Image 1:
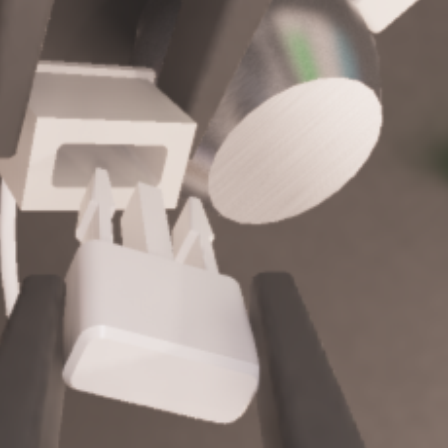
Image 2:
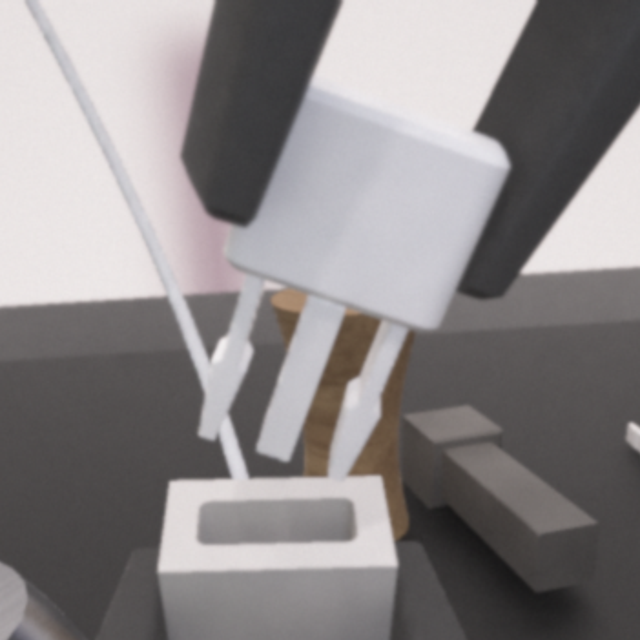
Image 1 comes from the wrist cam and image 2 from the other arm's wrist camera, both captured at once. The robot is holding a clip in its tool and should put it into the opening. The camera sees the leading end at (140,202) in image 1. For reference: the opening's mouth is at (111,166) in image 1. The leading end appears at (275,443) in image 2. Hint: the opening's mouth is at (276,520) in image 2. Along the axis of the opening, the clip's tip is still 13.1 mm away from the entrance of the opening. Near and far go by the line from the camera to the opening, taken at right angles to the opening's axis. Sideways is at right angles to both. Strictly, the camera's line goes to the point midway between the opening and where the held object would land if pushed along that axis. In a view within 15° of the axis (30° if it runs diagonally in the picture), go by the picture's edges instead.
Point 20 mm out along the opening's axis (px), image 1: (158,223)
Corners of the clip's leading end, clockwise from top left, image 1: (96,167), (201,199), (182,236), (79,205)
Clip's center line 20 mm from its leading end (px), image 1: (151,278)
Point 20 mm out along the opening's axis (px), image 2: (273,397)
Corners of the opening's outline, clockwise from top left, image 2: (199,501), (353,497), (359,541), (195,545)
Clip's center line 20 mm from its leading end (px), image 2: (327,297)
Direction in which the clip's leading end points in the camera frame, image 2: [-0.30, 0.81, 0.51]
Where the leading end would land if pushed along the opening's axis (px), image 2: (276,520)
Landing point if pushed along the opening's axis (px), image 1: (110,166)
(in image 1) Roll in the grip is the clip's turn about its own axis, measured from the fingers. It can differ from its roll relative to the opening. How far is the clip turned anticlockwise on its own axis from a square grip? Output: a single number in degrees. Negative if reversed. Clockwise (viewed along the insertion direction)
-23.3
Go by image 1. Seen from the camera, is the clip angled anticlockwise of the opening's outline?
No
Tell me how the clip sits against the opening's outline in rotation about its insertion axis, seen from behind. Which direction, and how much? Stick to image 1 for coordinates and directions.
Clockwise, 8.7 degrees
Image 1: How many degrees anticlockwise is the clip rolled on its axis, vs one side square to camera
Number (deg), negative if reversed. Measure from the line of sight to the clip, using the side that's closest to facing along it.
-28.7
